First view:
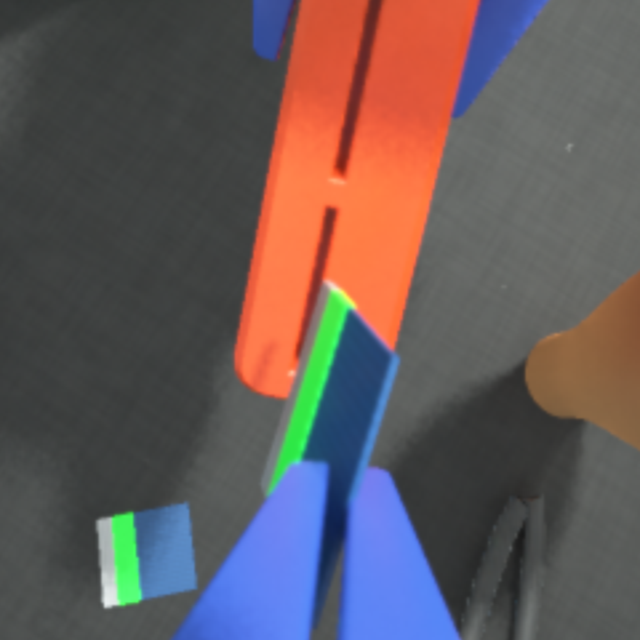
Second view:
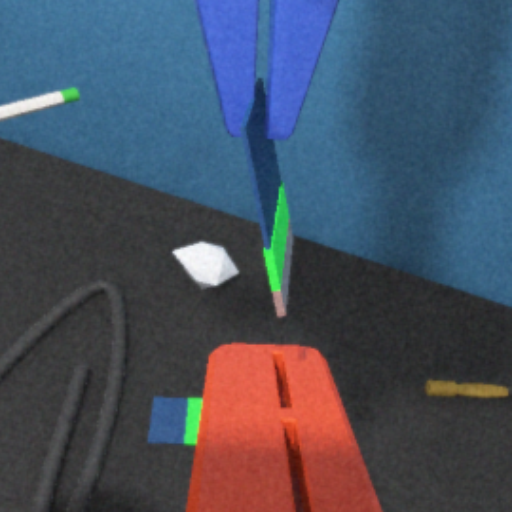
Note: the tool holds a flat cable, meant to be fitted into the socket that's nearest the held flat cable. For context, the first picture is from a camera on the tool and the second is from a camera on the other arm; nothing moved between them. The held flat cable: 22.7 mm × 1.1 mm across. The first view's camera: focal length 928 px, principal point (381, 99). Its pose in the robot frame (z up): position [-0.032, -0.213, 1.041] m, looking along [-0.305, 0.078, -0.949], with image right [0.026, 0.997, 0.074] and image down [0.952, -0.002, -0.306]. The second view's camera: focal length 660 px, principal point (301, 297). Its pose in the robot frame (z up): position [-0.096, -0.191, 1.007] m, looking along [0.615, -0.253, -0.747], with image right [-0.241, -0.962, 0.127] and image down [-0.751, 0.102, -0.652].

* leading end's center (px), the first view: (296, 382)
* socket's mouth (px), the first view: (313, 293)
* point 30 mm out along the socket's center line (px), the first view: (282, 455)
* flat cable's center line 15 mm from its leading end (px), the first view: (326, 439)
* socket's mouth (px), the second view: (281, 376)
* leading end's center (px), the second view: (286, 273)
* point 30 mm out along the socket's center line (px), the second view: (293, 172)
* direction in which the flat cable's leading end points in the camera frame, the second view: [0.16, 0.84, 0.52]
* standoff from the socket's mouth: 1.5 cm
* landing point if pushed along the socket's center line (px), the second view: (280, 371)
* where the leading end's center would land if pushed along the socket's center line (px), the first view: (310, 310)
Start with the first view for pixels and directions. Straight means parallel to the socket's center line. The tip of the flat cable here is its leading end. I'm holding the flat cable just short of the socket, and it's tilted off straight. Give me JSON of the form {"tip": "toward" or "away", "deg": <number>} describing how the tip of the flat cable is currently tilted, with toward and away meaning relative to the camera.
{"tip": "away", "deg": 16.9}
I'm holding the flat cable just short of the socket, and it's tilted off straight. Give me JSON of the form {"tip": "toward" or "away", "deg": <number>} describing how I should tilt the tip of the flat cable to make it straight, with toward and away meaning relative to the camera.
{"tip": "toward", "deg": 16.9}
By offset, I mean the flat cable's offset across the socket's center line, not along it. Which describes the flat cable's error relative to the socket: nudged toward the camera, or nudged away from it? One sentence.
It's nudged away from the camera.
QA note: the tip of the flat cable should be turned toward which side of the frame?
Right
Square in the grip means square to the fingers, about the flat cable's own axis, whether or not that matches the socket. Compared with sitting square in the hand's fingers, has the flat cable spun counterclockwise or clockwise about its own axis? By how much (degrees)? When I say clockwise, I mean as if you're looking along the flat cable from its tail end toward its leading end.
12.1 deg clockwise
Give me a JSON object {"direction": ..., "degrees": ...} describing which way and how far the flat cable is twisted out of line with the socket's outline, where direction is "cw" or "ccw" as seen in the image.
{"direction": "cw", "degrees": 7.8}
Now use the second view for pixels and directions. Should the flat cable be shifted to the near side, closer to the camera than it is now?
Yes
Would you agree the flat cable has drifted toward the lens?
No
